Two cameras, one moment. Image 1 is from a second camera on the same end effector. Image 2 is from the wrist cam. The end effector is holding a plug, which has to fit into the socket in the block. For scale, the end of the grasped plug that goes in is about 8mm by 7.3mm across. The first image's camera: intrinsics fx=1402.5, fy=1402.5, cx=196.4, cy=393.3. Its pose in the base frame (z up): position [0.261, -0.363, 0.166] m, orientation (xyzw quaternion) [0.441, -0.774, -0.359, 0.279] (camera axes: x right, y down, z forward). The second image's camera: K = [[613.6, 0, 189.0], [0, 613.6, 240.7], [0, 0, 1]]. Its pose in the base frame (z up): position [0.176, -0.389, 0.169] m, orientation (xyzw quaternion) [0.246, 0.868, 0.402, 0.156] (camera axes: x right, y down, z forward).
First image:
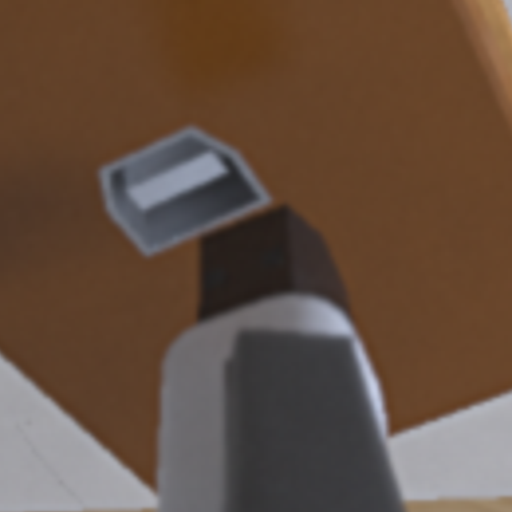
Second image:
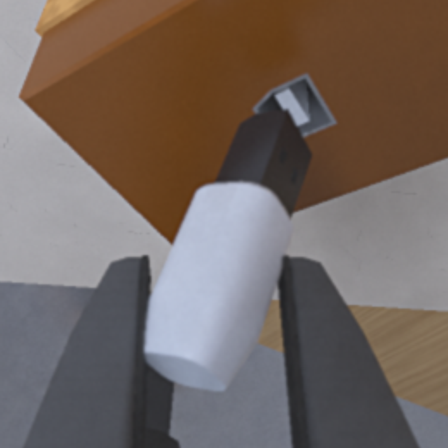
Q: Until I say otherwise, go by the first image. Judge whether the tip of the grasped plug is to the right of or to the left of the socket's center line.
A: right

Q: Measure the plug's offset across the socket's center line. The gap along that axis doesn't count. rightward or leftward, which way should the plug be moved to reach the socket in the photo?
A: leftward

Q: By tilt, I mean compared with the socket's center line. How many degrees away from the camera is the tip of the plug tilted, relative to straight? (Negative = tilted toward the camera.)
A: 18°

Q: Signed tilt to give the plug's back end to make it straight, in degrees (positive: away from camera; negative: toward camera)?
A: +18°

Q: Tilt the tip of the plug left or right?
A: Left

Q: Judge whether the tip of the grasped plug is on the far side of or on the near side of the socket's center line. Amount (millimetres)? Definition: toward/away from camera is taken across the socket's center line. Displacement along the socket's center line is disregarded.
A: near side, 2.0 mm

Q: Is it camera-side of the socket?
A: Yes.

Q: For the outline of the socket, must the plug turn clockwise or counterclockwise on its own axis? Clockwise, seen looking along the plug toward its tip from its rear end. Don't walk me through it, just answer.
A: counterclockwise
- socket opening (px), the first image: (177, 189)
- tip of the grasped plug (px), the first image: (265, 265)
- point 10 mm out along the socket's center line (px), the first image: (195, 305)
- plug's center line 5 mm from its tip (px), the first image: (267, 311)
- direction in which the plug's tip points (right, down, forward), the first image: [0.01, -0.60, 0.80]
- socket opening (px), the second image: (292, 112)
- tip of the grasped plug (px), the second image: (274, 134)
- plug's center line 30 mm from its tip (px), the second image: (192, 349)
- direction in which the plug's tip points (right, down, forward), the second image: [0.35, -0.81, 0.47]
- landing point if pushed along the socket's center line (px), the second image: (273, 87)
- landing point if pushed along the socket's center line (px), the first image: (244, 156)

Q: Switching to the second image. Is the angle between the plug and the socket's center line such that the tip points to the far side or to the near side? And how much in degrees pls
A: near side, 7°

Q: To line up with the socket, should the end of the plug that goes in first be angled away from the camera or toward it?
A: away
